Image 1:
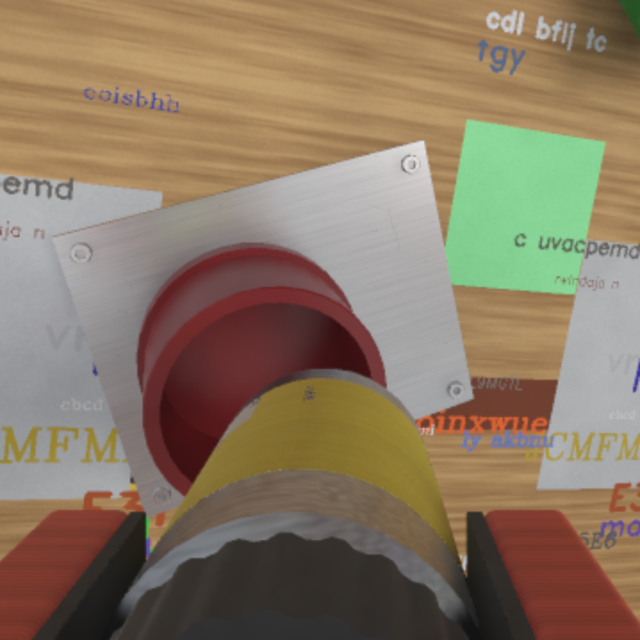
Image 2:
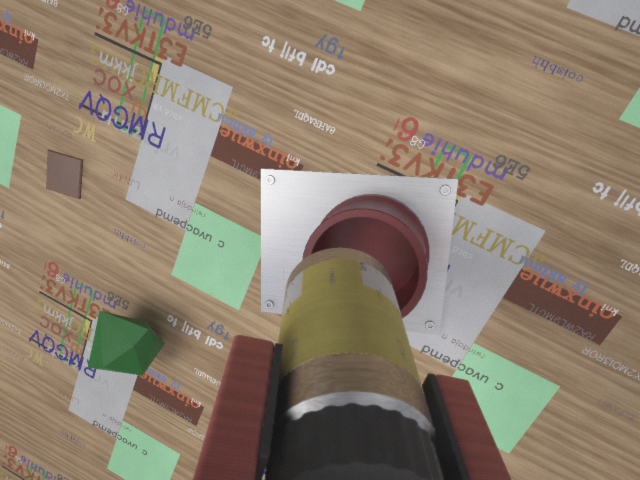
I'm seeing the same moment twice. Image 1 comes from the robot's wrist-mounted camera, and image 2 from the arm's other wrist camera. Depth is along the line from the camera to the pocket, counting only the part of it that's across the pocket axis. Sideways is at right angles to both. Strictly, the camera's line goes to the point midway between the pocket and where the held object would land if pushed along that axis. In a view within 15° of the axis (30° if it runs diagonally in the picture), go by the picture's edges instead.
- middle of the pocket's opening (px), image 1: (270, 405)
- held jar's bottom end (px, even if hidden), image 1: (324, 470)
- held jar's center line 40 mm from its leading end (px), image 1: (308, 588)
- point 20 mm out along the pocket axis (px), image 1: (287, 450)
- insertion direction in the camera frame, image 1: [-0.28, -0.17, 0.94]
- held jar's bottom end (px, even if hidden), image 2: (338, 291)
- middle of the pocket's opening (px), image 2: (362, 271)
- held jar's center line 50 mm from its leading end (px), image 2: (347, 406)
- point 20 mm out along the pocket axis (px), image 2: (356, 286)
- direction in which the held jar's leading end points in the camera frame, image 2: [0.00, -0.46, 0.89]
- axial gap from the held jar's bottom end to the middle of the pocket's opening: 29.4 mm
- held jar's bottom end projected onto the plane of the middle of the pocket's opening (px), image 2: (350, 267)
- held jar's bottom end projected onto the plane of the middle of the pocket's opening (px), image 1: (294, 401)

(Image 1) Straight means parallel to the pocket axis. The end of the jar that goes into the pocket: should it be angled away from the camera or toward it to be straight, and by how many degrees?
Toward the camera, 15.4°

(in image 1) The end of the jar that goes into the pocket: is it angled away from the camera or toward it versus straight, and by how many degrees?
Away from the camera, 15.4°

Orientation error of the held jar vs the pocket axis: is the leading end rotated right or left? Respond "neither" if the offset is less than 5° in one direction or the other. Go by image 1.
right
